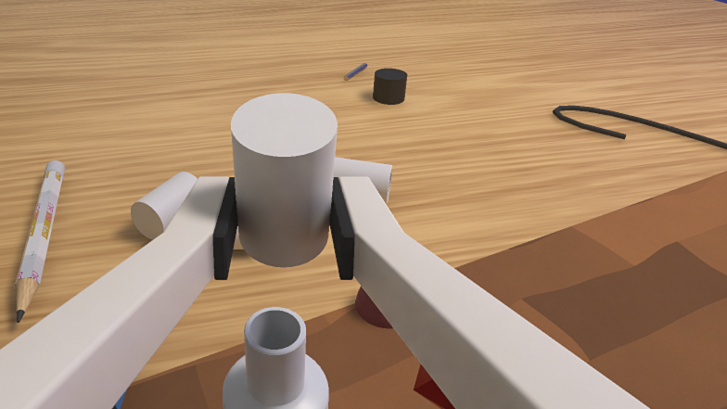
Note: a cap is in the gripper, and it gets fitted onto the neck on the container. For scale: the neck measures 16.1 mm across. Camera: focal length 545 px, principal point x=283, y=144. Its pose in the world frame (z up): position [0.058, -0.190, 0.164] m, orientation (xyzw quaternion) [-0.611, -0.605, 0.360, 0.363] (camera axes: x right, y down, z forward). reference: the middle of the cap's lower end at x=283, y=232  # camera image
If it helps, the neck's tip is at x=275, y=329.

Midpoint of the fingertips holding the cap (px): x=283, y=195
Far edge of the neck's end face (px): x=275, y=306
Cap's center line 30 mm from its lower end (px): x=284, y=128
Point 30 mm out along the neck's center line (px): x=274, y=236
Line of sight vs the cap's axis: 42.1°
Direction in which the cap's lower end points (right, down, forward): [0.00, 0.78, 0.63]

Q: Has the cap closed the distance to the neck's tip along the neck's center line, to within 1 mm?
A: No
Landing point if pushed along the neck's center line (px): x=283, y=330

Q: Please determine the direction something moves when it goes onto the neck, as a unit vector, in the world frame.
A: [0.00, 0.00, -1.00]

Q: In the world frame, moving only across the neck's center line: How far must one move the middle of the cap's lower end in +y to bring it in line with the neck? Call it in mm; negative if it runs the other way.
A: -2.2

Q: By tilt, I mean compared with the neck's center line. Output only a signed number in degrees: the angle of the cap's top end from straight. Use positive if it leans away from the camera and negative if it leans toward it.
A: -10.2

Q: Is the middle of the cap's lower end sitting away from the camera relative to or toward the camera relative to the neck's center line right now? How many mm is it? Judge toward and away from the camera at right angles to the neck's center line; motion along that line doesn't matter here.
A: Toward, 0.5 mm

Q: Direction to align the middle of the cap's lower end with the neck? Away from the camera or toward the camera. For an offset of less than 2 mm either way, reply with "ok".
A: ok
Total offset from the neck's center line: 2.3 mm
